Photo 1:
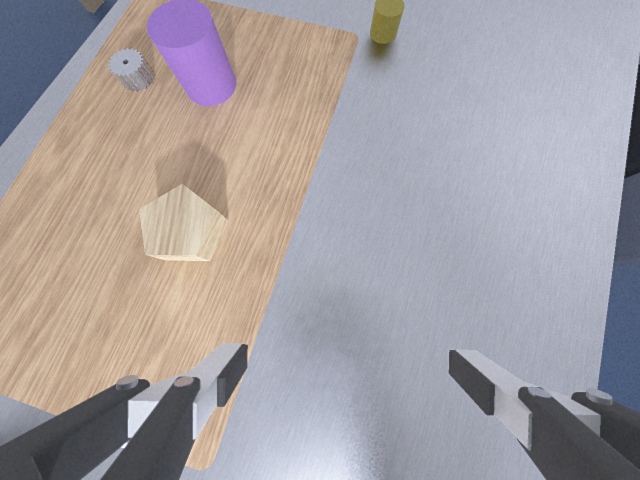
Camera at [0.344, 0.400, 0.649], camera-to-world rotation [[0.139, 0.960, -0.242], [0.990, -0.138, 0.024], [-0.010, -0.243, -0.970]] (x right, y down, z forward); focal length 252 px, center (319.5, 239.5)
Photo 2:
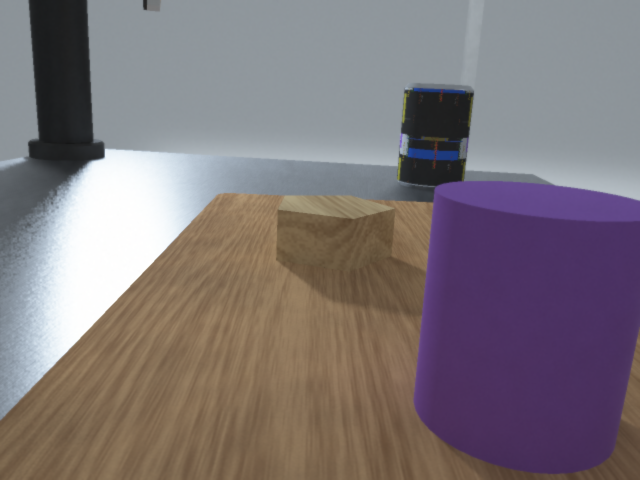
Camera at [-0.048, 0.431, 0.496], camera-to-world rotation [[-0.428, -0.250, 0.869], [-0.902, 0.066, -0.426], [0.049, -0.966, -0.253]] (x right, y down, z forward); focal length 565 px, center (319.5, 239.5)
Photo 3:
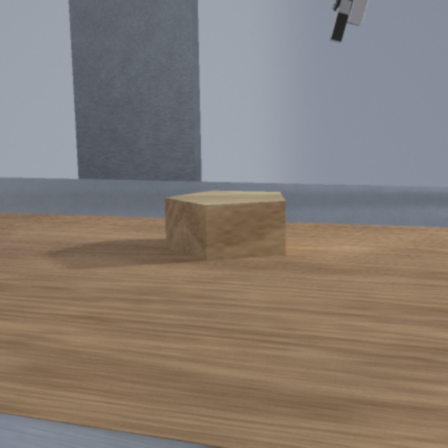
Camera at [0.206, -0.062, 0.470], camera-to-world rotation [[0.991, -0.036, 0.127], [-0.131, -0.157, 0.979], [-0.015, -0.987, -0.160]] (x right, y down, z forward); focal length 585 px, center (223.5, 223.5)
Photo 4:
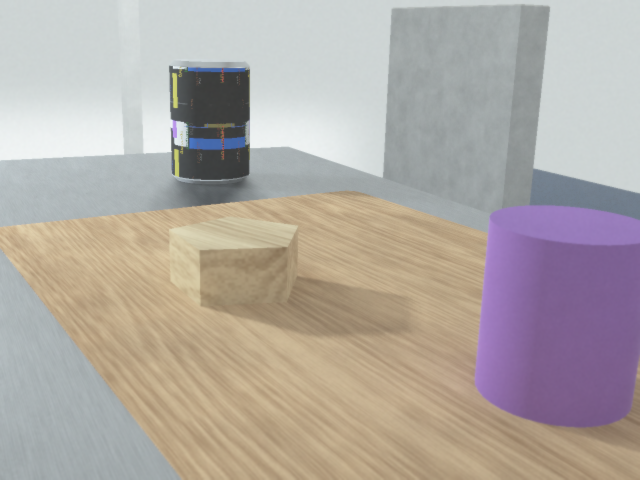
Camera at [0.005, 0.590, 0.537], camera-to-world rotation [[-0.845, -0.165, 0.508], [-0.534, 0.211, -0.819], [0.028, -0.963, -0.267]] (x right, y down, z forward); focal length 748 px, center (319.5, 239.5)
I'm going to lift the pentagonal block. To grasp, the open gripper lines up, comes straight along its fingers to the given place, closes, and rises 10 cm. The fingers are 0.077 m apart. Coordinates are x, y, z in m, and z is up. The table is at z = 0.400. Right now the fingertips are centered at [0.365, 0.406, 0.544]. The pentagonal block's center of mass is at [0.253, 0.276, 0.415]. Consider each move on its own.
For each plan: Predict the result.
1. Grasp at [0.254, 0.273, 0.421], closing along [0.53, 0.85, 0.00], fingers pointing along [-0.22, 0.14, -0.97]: It's held firmly, and lifts cleanly.
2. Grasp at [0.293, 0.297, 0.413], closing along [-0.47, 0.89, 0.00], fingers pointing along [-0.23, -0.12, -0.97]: The fingers miss it, and close on air.
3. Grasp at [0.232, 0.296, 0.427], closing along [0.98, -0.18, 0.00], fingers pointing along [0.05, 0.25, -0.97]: A finger hits the pentagonal block on the way in.
